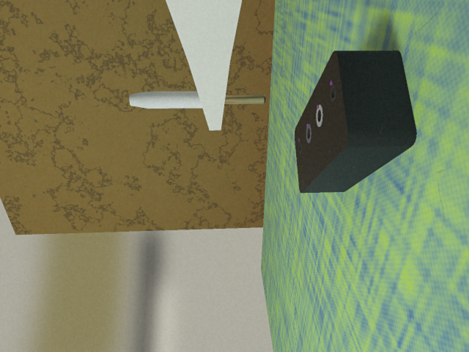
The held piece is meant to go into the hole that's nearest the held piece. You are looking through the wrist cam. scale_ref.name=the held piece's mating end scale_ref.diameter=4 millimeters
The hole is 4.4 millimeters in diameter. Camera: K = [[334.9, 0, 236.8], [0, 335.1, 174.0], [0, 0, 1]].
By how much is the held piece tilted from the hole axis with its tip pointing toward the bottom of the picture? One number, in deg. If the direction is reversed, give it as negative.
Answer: 0

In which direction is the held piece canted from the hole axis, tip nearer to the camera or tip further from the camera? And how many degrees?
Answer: 1 degree further

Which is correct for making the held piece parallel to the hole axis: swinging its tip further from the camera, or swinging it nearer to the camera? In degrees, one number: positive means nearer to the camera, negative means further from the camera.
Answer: 1
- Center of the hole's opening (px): (333, 93)
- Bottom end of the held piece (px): (265, 99)
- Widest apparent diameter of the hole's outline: 10 px
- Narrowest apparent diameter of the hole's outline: 3 px
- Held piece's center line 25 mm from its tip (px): (206, 99)
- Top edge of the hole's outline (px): (333, 88)
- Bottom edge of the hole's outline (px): (332, 98)
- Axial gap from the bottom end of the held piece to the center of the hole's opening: 30 mm
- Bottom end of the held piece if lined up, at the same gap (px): (264, 94)
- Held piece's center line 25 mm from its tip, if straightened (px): (206, 99)
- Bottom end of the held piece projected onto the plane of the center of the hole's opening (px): (333, 98)
